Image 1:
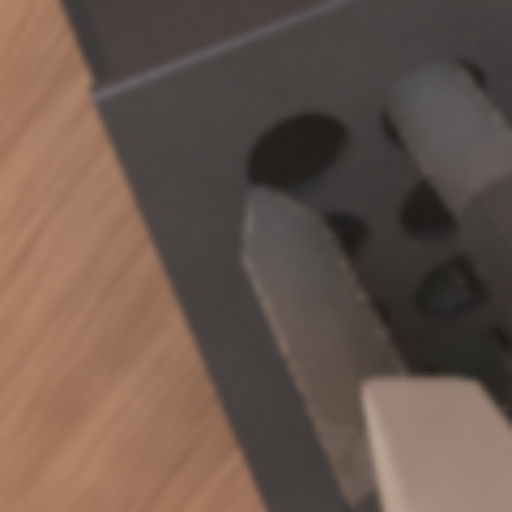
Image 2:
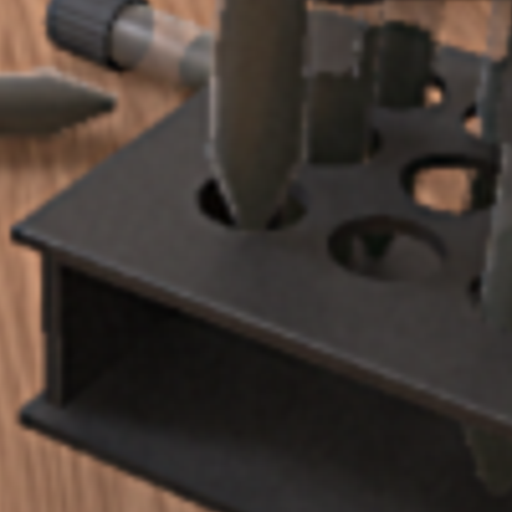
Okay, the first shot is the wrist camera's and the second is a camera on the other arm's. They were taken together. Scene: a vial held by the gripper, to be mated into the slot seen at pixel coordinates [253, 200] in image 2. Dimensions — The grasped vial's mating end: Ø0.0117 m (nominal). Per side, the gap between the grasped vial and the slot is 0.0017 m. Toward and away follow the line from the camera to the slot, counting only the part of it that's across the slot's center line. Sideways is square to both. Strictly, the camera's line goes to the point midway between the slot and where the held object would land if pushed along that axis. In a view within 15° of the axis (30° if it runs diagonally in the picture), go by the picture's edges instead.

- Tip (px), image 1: (260, 193)
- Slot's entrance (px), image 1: (299, 157)
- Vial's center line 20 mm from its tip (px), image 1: (308, 292)
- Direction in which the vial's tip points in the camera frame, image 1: [-0.22, -0.67, 0.71]
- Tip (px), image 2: (251, 229)
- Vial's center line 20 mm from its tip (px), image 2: (259, 88)
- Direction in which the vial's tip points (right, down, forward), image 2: [-0.02, 0.79, 0.62]
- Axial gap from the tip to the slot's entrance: 0.1 mm
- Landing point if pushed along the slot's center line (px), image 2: (251, 230)
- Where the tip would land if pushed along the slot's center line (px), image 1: (260, 193)
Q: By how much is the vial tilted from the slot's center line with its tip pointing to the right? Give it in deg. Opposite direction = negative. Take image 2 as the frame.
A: 0
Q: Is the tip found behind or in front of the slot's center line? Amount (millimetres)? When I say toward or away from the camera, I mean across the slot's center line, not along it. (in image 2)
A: 7.4 mm in front
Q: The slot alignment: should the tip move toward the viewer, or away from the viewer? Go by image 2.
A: Away
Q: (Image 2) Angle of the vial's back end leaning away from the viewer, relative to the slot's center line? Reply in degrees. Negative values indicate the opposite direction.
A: 0
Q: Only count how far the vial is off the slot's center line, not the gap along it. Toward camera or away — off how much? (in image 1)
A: 2.7 mm away from the camera.
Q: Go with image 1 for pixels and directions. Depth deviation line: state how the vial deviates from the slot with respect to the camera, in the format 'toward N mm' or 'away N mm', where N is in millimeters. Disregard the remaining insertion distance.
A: away 2.7 mm
